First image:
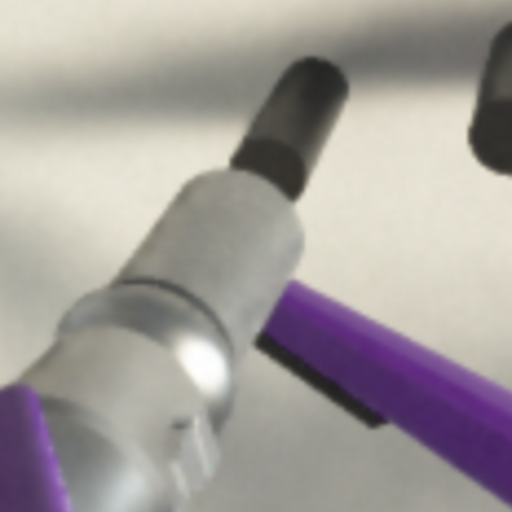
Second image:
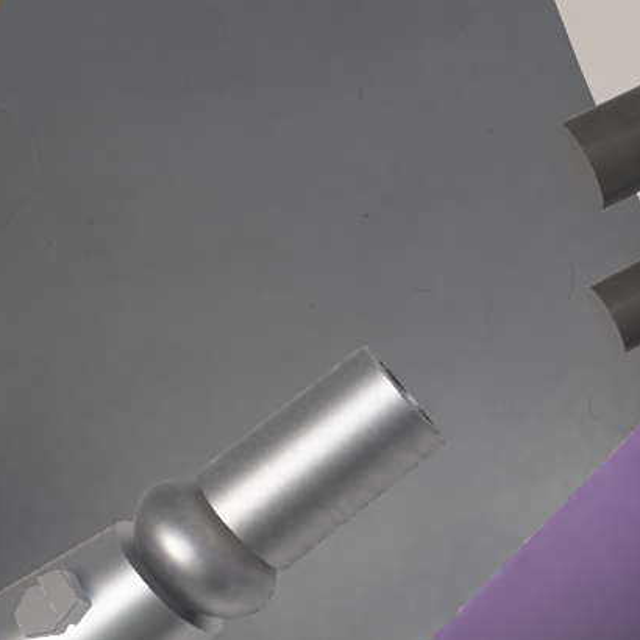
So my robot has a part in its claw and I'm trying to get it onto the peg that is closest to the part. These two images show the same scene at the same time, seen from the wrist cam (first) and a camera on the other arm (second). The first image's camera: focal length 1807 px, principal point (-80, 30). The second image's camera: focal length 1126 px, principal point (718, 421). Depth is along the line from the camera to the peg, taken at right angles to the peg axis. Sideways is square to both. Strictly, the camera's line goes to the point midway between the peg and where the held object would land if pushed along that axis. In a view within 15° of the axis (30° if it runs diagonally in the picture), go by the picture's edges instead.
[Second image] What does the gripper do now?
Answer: Tilt the part's tail end 10 degrees toward the top of the picture and 4 degrees toward the viewer, pivoting on its leading end. Shift the part 3.5 mm toward the bottom of the picture and 0.5 mm away from the viewer. Then slide it straight on.
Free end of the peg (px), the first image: (267, 174)
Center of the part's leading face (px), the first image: (238, 227)
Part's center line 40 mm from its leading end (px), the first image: (94, 445)
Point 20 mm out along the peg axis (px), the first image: (233, 236)
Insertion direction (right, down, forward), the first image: [0.36, -0.27, 0.89]
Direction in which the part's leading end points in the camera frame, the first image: [0.46, -0.40, 0.79]
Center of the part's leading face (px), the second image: (406, 393)
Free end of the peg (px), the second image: (605, 321)
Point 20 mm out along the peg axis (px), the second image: (459, 399)
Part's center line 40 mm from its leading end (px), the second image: (117, 618)
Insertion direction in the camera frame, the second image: [0.84, -0.48, 0.25]
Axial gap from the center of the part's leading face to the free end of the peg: 25.0 mm
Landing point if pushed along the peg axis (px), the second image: (592, 295)
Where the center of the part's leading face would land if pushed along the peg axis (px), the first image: (280, 150)
